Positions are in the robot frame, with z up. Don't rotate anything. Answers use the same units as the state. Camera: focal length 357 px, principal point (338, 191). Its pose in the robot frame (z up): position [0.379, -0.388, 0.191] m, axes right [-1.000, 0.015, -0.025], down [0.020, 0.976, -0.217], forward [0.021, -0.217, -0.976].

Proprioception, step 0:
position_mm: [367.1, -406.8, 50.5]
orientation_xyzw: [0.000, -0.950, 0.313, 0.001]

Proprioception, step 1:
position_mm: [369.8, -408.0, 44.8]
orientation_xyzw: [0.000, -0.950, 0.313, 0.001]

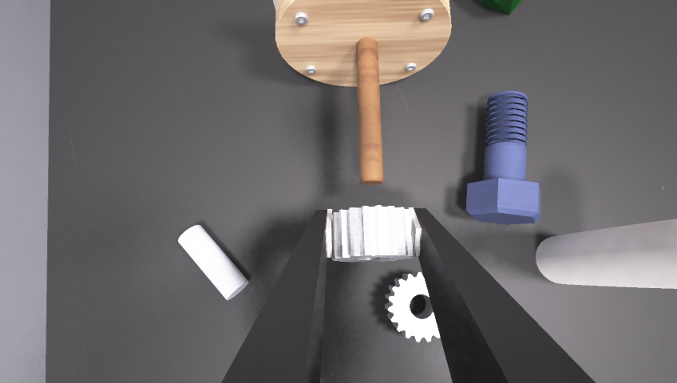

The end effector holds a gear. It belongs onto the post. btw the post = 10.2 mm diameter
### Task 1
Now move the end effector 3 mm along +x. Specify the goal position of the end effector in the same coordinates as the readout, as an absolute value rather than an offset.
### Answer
[372.8, -408.0, 44.8]
